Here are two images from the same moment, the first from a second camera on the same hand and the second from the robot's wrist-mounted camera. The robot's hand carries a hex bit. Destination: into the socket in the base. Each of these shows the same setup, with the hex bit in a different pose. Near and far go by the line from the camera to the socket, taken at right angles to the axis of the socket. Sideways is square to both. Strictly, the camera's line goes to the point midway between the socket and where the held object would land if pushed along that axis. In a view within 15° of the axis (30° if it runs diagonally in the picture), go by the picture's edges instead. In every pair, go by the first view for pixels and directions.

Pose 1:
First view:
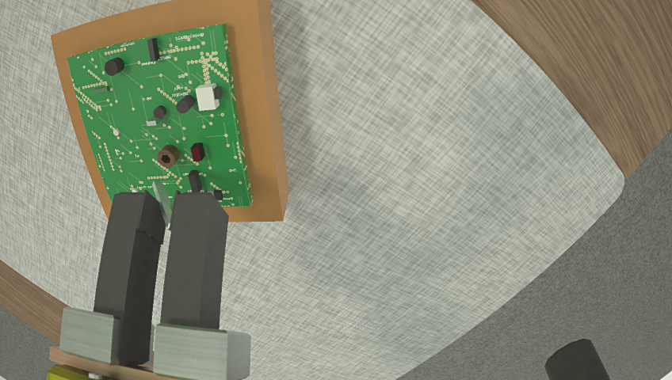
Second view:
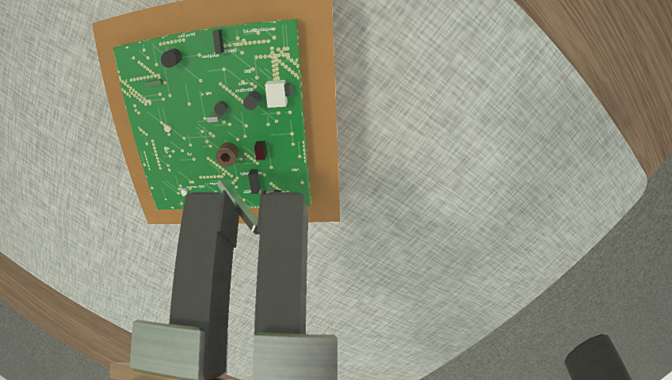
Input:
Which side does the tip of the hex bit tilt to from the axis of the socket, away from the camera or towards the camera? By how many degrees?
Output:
28° away

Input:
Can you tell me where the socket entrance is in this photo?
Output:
[165, 159]

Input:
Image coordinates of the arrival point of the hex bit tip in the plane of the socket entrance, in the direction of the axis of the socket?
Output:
[173, 162]

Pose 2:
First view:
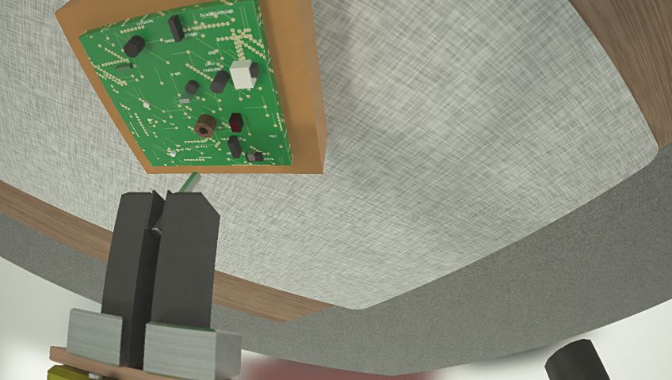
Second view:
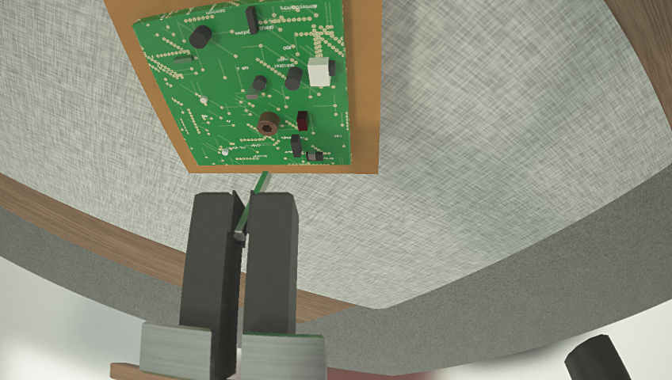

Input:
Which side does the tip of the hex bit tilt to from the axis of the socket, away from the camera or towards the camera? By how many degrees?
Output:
15° away

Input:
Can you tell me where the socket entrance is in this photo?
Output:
[203, 131]

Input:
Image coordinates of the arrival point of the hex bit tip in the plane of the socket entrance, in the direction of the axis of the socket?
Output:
[213, 134]

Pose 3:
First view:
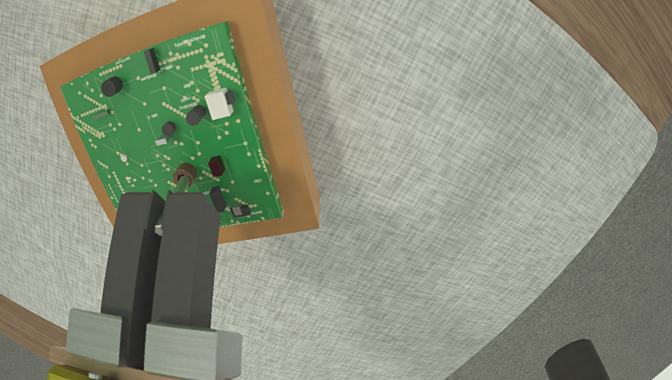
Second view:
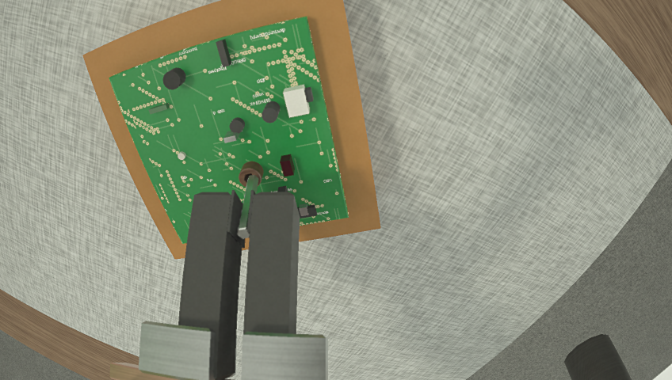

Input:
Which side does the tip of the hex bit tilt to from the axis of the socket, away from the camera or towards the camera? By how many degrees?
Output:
4° away

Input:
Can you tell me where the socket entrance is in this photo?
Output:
[182, 179]

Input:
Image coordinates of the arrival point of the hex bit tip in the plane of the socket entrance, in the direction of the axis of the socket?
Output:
[185, 179]
